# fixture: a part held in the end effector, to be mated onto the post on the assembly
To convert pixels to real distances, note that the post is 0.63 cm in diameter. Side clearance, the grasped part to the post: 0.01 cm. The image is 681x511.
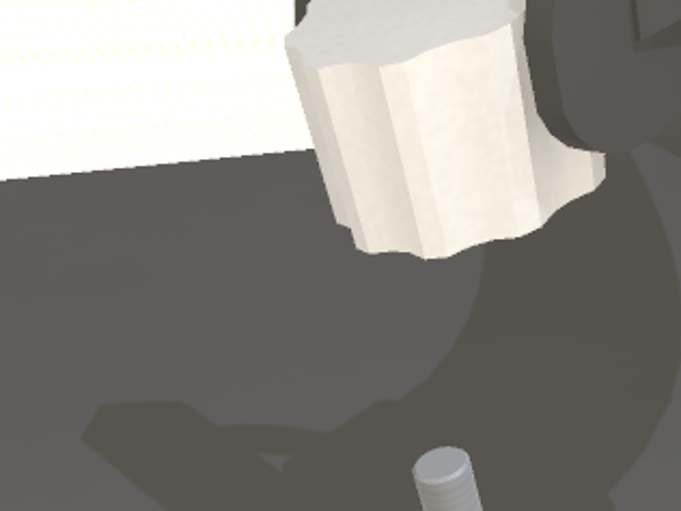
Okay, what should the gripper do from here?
Swing the part's rear end 4° further from the camera, pivoting on its leading end. Shift the part 8.9 mm to the left and 2.1 mm further from the camera. Then push it straight on.
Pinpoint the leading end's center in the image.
[471, 177]
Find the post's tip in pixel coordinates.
[440, 462]
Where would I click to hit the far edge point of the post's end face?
[437, 446]
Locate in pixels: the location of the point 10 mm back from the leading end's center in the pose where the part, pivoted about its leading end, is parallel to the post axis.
[447, 58]
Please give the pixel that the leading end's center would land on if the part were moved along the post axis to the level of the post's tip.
[525, 452]
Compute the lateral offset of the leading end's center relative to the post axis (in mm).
9.2 mm
